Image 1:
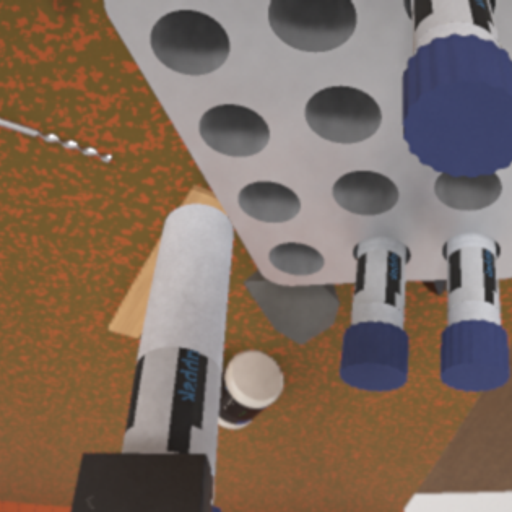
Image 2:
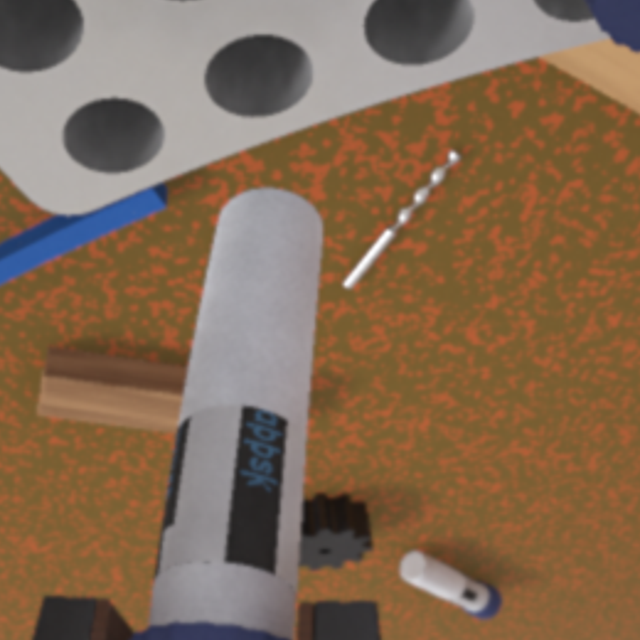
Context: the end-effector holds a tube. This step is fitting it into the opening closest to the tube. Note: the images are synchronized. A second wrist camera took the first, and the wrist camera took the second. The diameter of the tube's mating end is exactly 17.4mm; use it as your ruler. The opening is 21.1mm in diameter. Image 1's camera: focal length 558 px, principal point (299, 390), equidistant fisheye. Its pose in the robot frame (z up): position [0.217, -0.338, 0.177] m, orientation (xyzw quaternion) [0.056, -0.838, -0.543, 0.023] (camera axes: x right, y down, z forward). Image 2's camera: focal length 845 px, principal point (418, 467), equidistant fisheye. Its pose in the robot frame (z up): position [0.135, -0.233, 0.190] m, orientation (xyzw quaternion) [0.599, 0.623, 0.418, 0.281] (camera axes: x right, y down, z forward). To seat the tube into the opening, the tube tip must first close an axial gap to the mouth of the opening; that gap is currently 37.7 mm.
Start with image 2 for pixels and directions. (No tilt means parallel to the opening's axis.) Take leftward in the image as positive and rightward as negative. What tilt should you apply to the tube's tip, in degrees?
10°

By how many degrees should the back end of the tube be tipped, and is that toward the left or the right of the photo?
10°, toward the right.

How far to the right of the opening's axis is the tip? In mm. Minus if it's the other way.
0

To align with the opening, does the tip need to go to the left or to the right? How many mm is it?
0 mm

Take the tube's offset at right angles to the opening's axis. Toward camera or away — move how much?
2 mm toward the camera.

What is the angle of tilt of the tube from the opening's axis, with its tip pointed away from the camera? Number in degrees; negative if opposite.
7
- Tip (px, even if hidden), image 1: (199, 228)
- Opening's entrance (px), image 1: (234, 131)
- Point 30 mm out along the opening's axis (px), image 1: (211, 207)
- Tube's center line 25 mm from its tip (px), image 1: (187, 303)
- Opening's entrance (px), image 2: (259, 77)
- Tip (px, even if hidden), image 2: (271, 224)
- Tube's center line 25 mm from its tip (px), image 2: (254, 338)
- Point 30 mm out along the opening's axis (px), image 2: (269, 185)
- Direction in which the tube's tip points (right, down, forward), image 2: [-0.01, -0.85, 0.53]
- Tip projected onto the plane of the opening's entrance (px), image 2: (257, 83)
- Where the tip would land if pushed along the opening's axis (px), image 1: (228, 130)

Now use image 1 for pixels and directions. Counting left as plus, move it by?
-2 mm

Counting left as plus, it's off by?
2 mm
